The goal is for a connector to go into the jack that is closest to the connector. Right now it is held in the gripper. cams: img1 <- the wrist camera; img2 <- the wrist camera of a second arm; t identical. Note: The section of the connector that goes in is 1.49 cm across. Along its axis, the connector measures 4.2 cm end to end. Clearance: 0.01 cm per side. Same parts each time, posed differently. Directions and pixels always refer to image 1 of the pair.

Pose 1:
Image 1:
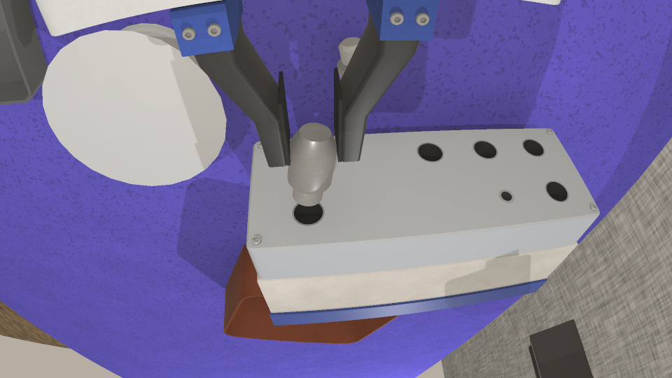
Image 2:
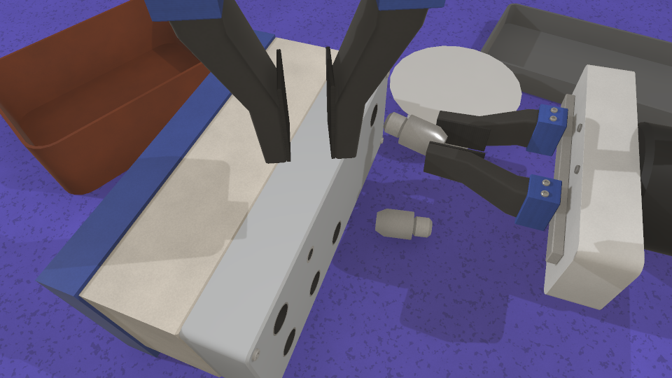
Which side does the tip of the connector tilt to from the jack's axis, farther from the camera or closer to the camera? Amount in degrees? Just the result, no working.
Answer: 5.1 degrees closer
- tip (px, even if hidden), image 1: (307, 198)

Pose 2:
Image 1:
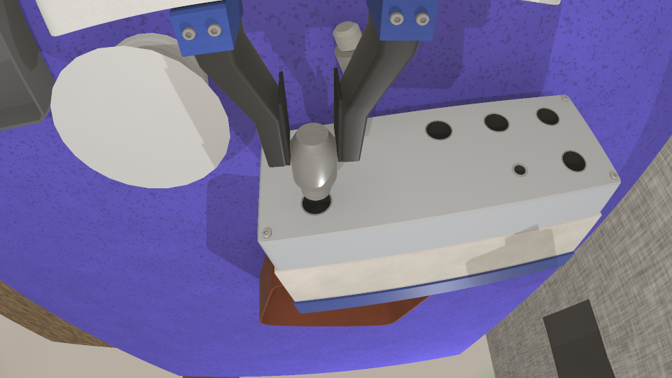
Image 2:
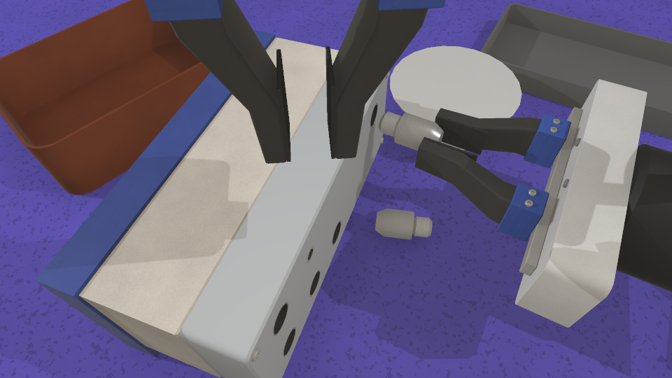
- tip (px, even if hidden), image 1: (316, 191)

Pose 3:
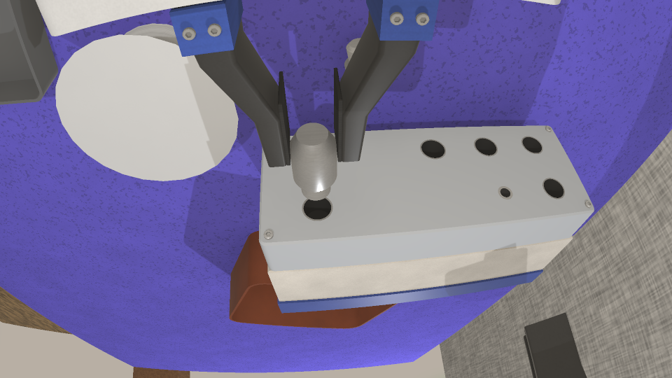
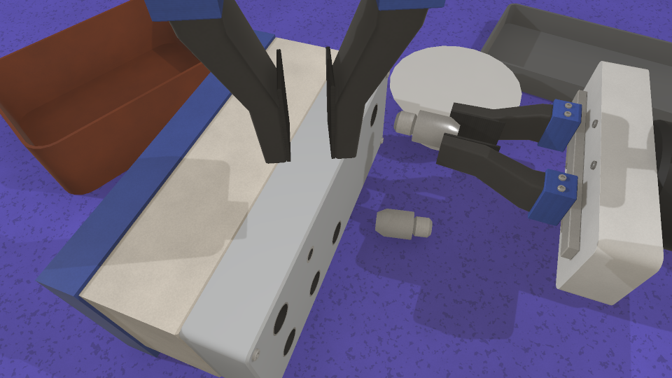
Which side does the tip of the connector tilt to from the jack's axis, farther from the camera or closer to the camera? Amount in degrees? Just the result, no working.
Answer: 0.0 degrees
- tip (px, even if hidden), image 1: (316, 191)

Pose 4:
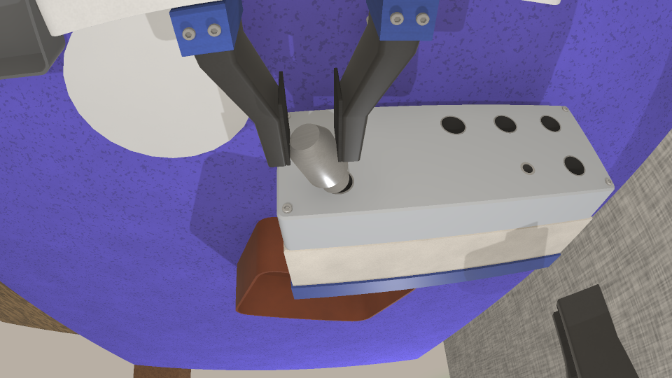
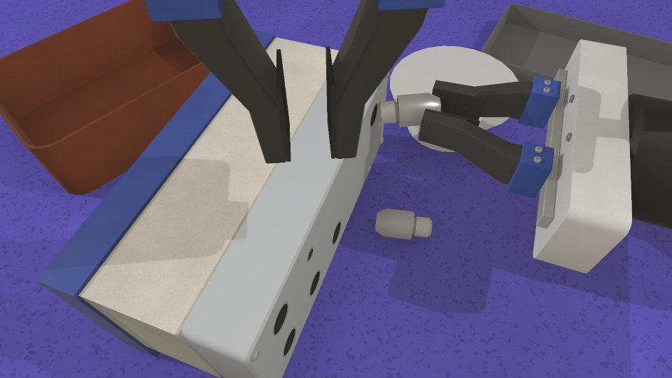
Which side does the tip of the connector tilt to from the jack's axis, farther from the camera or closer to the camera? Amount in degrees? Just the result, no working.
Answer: 7.7 degrees farther
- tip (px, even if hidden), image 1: (336, 182)

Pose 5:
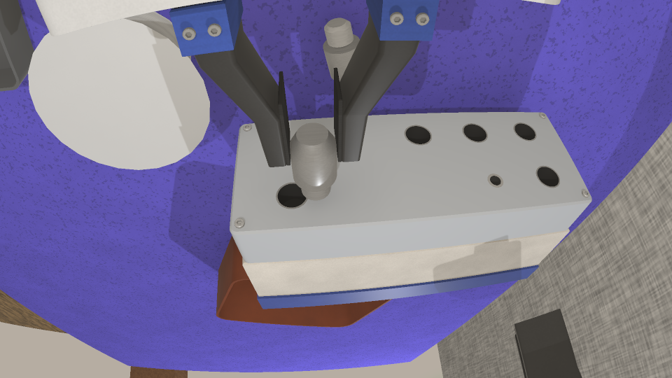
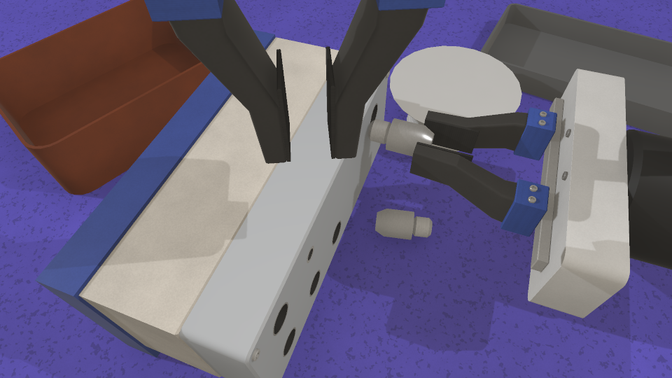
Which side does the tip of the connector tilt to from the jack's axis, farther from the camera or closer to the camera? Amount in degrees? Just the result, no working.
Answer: 0.0 degrees
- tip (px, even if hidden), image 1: (316, 191)
